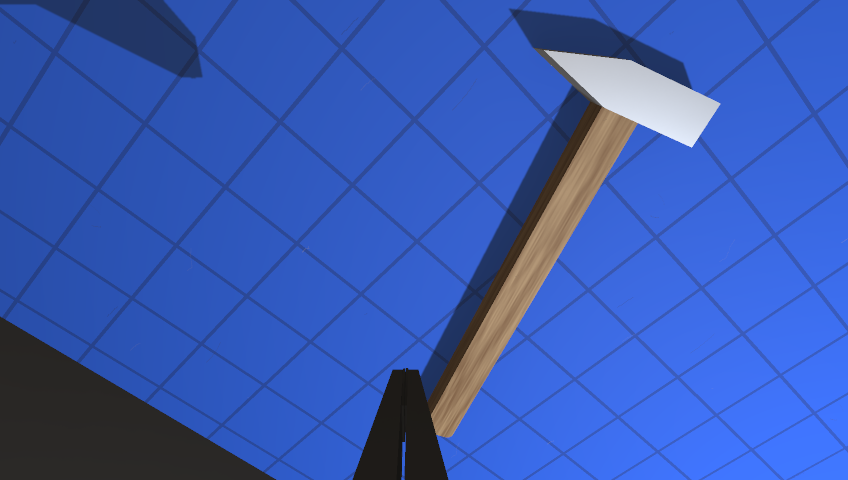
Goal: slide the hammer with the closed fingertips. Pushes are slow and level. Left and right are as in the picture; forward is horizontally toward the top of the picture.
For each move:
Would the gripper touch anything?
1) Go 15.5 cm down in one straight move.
Yes
